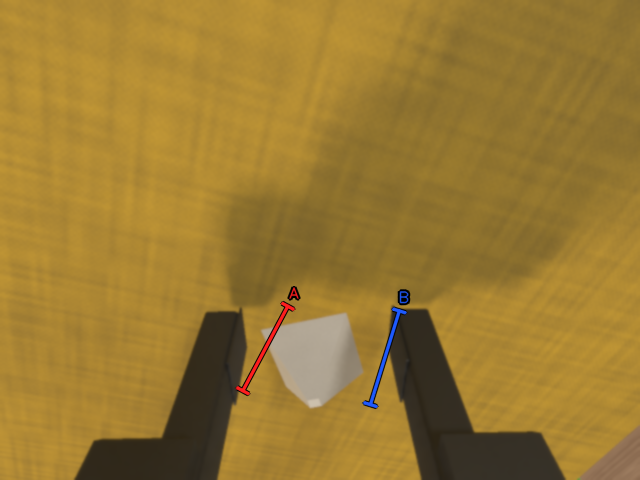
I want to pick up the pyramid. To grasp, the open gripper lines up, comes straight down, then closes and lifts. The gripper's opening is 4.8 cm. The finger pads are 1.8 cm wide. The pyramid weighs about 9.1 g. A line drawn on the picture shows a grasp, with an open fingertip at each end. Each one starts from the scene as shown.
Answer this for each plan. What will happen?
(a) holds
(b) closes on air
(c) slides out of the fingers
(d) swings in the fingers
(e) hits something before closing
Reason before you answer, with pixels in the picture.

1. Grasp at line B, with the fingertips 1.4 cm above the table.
Open fingertips: [370, 404] and [399, 310]
Way in: clear.
Between the pads: nothing. They close 0.4 cm to the side of it.
Answer: b

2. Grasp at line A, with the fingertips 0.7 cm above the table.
Open fingertips: [242, 390] and [287, 306]
Way in: clear.
The fingers overlap it by 0.6 cm from their tips.
They meet a corner or a slope.
That's too steep for friction to hold.
Answer: c
